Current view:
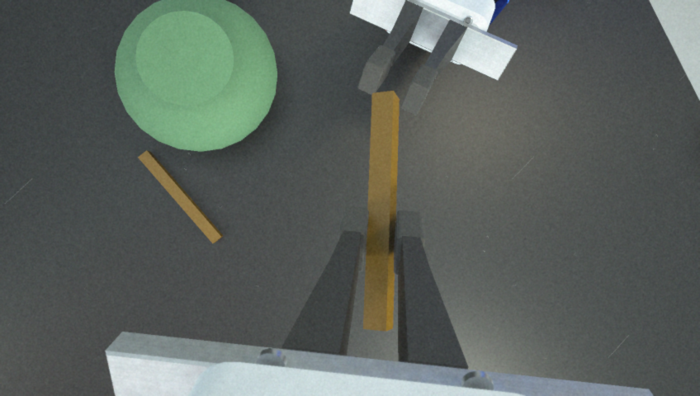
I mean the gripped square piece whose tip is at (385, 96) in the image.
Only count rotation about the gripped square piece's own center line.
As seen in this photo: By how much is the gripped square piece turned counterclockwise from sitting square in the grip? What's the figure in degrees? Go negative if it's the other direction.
18
